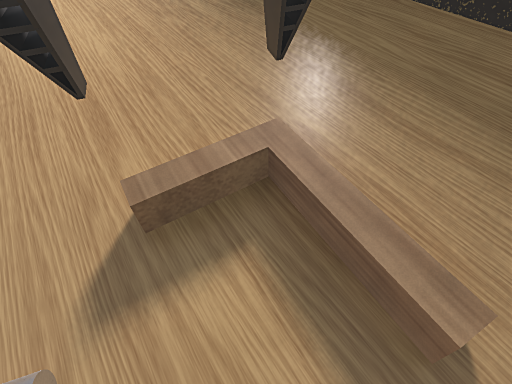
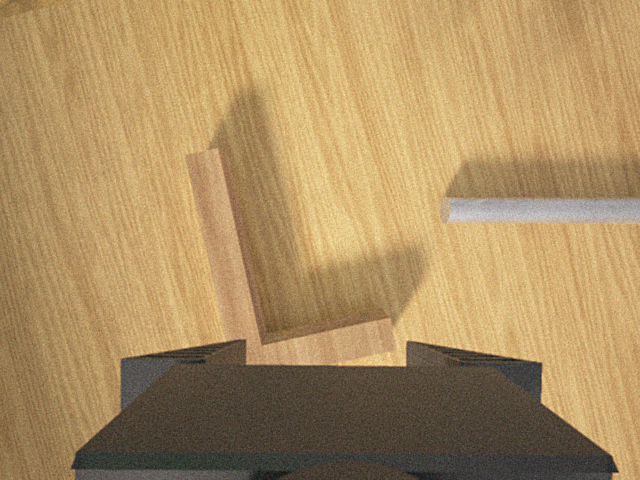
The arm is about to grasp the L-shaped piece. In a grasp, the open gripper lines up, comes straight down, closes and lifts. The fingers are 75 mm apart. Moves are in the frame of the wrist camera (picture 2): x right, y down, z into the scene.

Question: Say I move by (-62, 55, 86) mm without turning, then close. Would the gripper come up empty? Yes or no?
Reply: Yes

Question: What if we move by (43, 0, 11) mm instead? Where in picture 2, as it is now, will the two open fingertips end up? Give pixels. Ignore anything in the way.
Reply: (336, 343) and (484, 345)
